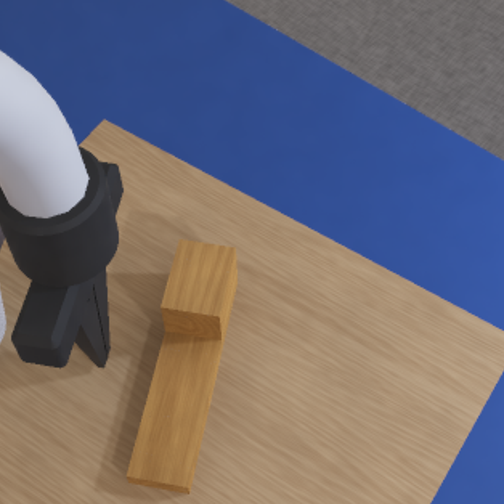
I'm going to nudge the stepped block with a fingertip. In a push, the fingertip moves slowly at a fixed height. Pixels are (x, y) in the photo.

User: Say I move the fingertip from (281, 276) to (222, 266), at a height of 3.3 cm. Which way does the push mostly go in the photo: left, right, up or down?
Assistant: left

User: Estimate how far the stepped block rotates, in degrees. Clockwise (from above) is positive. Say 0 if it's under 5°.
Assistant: -7
